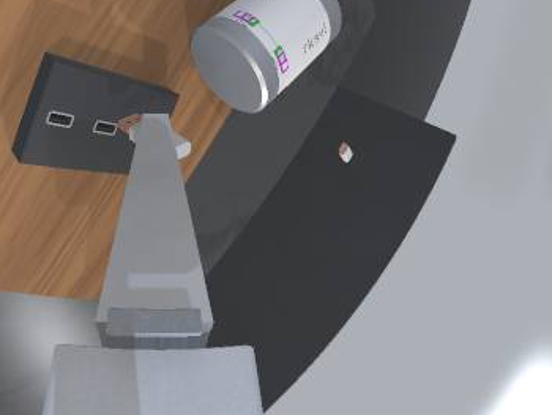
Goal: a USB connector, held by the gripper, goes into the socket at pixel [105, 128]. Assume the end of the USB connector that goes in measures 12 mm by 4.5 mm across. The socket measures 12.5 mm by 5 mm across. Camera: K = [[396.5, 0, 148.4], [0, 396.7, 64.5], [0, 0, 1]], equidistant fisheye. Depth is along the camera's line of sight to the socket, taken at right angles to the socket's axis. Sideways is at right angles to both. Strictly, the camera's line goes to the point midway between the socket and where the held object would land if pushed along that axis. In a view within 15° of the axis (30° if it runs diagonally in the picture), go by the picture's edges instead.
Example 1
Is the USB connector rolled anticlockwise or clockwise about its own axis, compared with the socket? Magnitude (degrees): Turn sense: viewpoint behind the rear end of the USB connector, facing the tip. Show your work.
Across its tip, its midline runs from x=118, y=124 to x=137, y=116
Matched to the socket, that would run from x=118, y=118 to x=136, y=122
So it's rolled about 30° anticlockwise
Final answer: 30 degrees anticlockwise
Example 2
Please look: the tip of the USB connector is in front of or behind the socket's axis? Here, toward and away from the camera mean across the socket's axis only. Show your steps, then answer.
Tip at x=127, y=120, socket at x=105, y=128
Gap along the axis ≈ 7.4 mm
Pushed straight in, it lands at x=120, y=114
Its miss has a component of 3.1 px away from the viewer
Scale that way ≈ 1.42 px/mm
Offset = 3.1 / 1.42 = 2.2 mm
Final answer: behind
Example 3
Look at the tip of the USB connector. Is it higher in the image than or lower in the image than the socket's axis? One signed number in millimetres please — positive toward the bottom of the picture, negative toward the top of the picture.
-10.6
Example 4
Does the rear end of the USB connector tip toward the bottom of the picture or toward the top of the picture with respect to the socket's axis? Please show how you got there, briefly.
Tip at x=127, y=120
30 mm back along its center line: x=162, y=142
If it were straight, that would be at x=161, y=146
The difference has a component of 3.4 px toward the top of the picture
At about 2.12 px/mm, that's 3.4 / 2.12 = 1.6 mm
Its rear end leans asin(1.6 / 30) = 3° that way, so its tip points toward the bottom of the picture
Final answer: up
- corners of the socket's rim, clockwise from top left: x=97, y=122, x=116, y=125, x=113, y=133, x=94, y=130
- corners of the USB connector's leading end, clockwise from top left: x=117, y=120, x=136, y=112, x=137, y=120, x=118, y=127
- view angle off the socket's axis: 40 degrees
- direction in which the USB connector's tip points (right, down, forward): [-0.59, -0.25, 0.77]
